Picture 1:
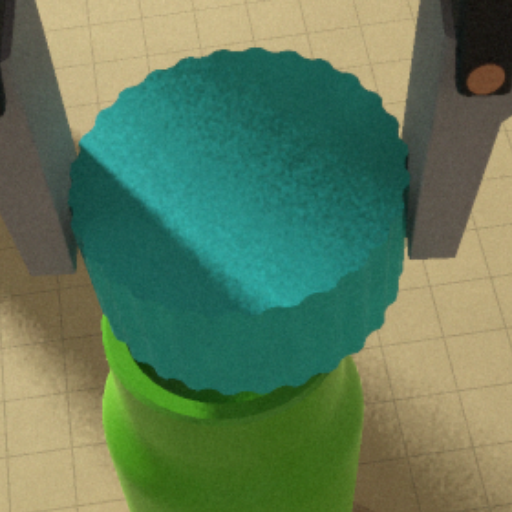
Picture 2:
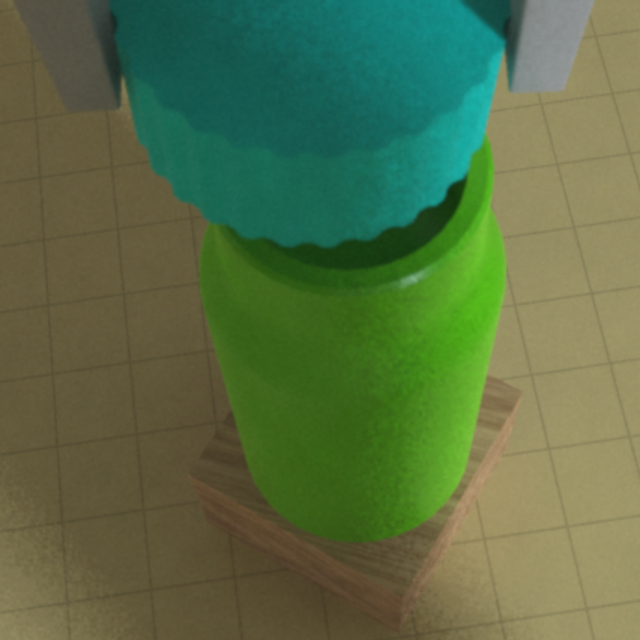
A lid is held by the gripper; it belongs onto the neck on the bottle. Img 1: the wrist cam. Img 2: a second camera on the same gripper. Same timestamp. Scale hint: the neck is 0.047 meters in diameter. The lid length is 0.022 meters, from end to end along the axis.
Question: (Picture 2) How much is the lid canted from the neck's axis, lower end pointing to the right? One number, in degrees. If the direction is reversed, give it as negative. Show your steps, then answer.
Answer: Lower end at [310, 91]
10 mm back along its center line: [310, 47]
If it were straight, that would be at [307, 47]
The difference has a component of 3.5 px to the right
At about 7.08 px/mm, that's 3.5 / 7.08 = 0.5 mm
Its upper end leans asin(0.5 / 10) = 3° that way, so its lower end points to the left
Answer: -3
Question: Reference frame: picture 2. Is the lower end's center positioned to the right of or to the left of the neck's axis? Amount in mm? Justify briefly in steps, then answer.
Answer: Lower end at [310, 91], neck at [348, 165]
Gap along the axis ≈ 17.4 mm
Pushed straight on, it lands at [315, 158]
Its miss has a component of 32.7 px to the left
Scale that way ≈ 6.17 px/mm
Offset = 32.7 / 6.17 = 5.3 mm
Answer: left, 5.3 mm
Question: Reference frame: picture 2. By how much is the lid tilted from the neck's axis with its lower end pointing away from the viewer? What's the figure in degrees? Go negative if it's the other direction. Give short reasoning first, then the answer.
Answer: Lower end at [310, 91]
10 mm back along its center line: [310, 47]
If it were straight, that would be at [307, 47]
The difference has a component of 0.0 px away from the viewer
At about 5.72 px/mm, that's 0.0 / 5.72 = 0.0 mm
Its upper end leans asin(0.0 / 10) = 0° that way
Answer: 0
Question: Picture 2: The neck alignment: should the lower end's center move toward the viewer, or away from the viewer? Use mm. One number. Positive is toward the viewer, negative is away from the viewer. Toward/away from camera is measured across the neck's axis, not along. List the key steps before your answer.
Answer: Picture 2: lower end at [310, 91], neck at [348, 165]
Picture 1: lower end at [248, 262], neck at [223, 316]
Let g be the gap along the axis, d the offset away from picture 2's camera, and s the offset to the right in picture 2
s ≈ -5.3 mm
In picture 2 it looks 11.0 mm out along the axis: 0.56 g + 0.83 d + 0.02 s = 11.0
In picture 1 it looks 8.6 mm out along the axis: 0.58 g - 0.81 d + 0.04 s = 8.6
Solving: g = 17.4 mm, d = 1.6 mm
Answer: 1.6
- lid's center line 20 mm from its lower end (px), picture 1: [236, 180]
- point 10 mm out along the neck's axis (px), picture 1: [220, 283]
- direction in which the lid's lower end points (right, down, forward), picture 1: [0.09, 0.40, 0.91]
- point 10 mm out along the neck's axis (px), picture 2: [347, 128]
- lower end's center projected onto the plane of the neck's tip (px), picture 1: [251, 321]
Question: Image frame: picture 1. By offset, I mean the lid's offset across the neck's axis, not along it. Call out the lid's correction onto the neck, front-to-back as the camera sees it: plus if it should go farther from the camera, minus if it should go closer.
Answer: +1.8 mm
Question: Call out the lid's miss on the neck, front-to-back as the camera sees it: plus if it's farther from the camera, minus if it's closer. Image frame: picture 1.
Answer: -1.8 mm
